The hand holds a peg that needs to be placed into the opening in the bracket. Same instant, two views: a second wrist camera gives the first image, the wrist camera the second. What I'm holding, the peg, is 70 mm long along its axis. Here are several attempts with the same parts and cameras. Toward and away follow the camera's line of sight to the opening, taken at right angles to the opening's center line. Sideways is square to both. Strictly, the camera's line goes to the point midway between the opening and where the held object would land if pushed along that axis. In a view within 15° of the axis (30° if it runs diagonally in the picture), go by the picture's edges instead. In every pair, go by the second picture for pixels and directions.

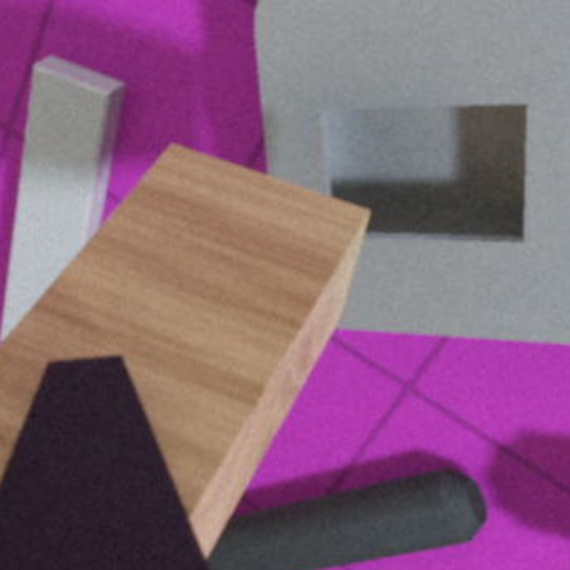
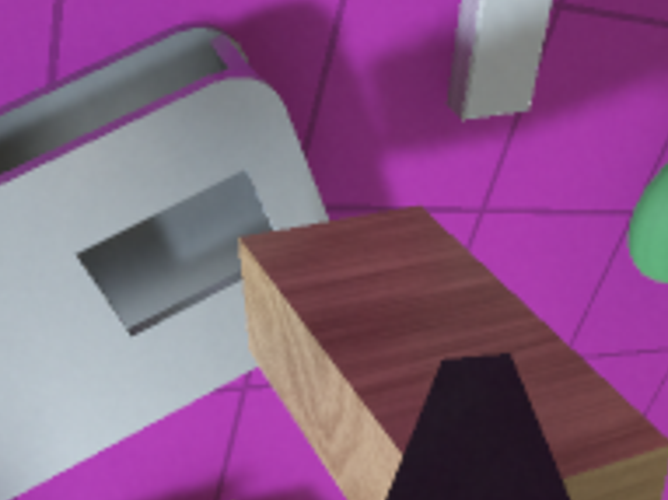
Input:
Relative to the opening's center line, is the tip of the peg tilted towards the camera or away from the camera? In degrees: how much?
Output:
9.5° away
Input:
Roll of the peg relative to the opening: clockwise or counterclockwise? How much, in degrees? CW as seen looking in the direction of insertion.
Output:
19.7° clockwise
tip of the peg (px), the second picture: [334, 278]
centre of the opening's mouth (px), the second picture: [187, 255]
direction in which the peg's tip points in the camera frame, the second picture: [-0.49, -0.57, 0.66]

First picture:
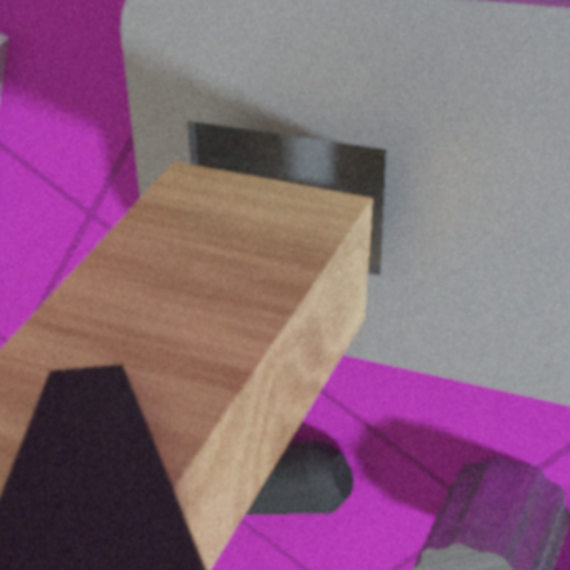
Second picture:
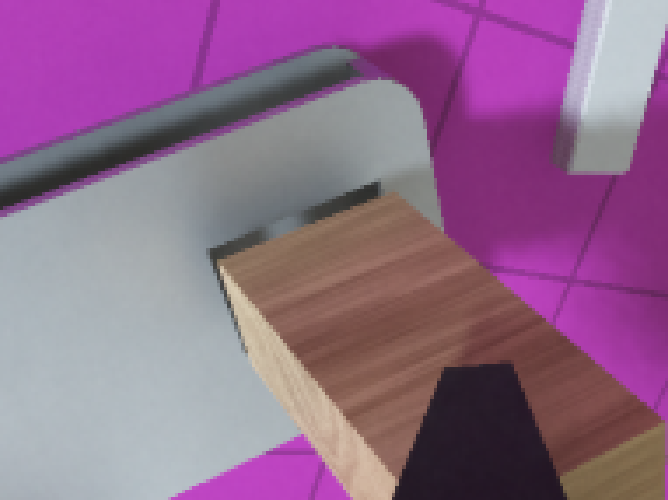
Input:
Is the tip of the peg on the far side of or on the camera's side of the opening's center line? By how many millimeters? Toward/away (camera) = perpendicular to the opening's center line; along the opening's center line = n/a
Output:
2.6 mm to the camera's side
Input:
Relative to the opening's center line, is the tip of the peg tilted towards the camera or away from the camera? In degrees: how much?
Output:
0.0°
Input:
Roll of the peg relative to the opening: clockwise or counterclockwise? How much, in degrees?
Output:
1.3° clockwise
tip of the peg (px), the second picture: [322, 279]
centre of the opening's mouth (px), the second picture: [311, 268]
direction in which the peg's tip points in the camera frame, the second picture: [-0.53, -0.55, 0.65]

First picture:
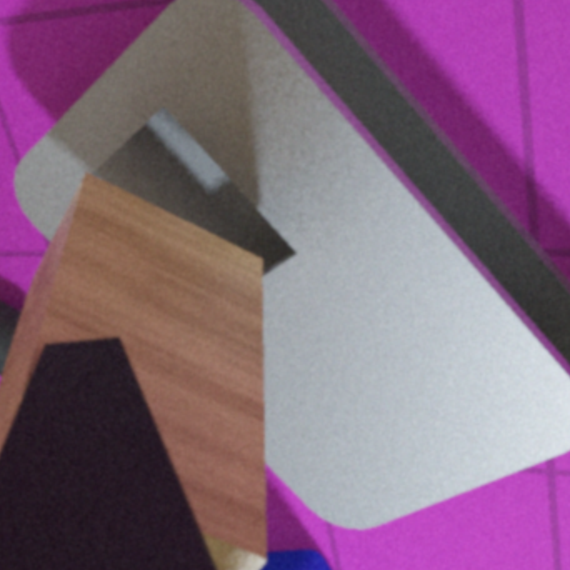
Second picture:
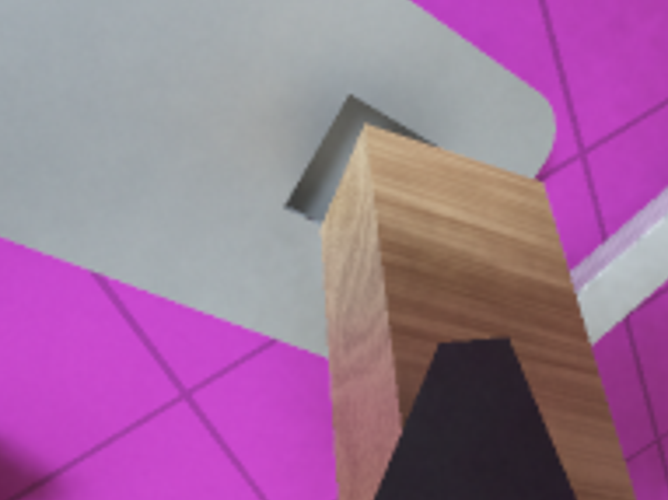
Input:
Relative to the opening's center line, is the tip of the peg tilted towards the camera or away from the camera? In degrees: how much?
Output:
5.8° away
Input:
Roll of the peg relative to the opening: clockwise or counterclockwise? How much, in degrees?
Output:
16.1° counterclockwise
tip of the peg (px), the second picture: [431, 205]
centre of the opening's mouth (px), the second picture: [388, 190]
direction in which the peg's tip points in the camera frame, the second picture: [-0.15, -0.75, 0.64]
